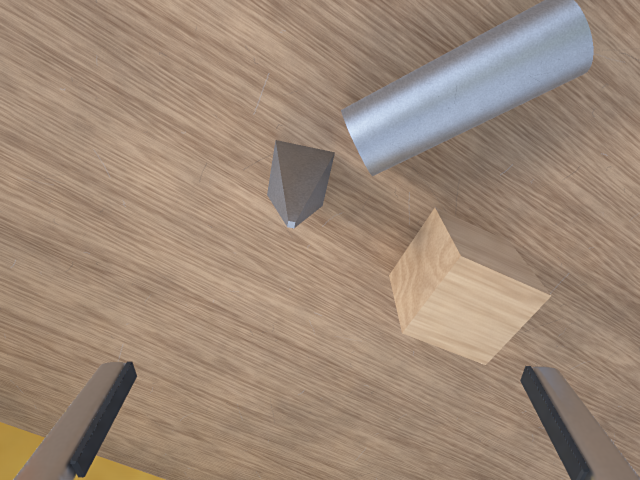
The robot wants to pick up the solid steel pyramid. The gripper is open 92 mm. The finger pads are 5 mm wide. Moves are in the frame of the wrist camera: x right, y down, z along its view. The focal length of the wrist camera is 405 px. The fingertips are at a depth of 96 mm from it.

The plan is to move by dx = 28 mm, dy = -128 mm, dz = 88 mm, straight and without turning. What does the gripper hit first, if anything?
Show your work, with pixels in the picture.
Path of the gripper's tip: (327, 370) to (384, 26)
Height above the table: 182 mm to 42 mm
Nothing is in the way.
Answer: Nothing

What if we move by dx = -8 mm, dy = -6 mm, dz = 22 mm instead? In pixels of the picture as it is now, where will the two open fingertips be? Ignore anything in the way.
(143, 325) and (457, 328)

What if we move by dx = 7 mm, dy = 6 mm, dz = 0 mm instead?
(164, 395) and (551, 400)

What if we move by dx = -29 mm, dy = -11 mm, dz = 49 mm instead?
(115, 295) and (371, 297)

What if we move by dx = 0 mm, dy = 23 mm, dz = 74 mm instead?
(215, 366) and (433, 368)
